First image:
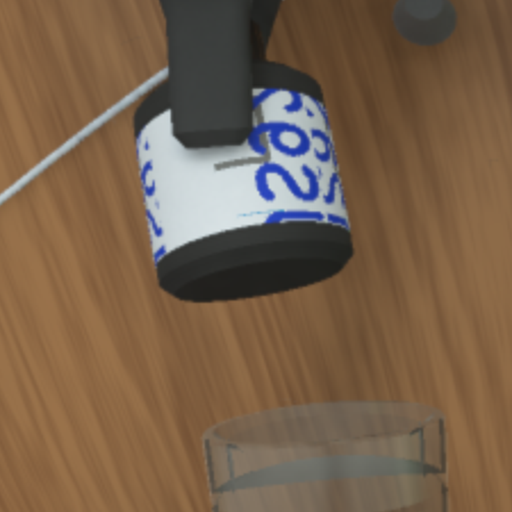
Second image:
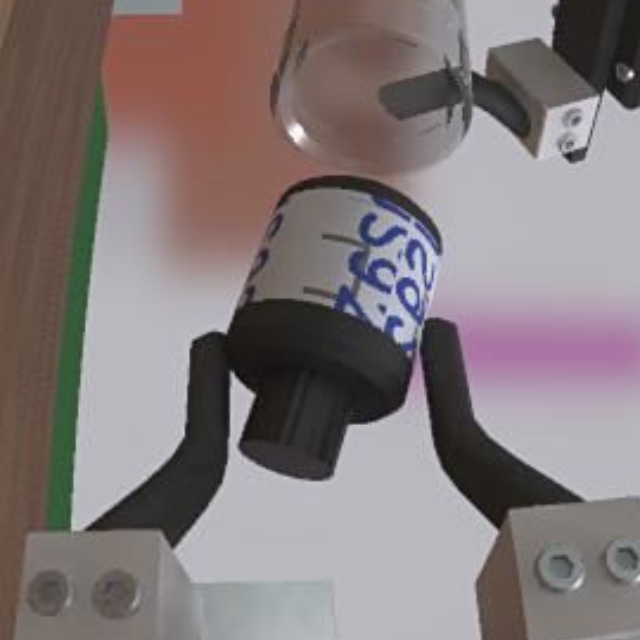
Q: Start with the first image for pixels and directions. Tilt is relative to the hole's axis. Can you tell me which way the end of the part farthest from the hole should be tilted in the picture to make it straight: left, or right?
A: Right
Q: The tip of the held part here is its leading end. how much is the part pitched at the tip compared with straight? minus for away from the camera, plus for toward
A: +10°
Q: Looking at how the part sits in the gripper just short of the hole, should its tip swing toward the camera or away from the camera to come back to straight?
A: Its tip should swing 10° away from the camera.
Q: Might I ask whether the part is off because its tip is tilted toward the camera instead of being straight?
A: Yes
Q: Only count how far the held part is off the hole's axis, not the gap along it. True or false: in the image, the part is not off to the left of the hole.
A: False
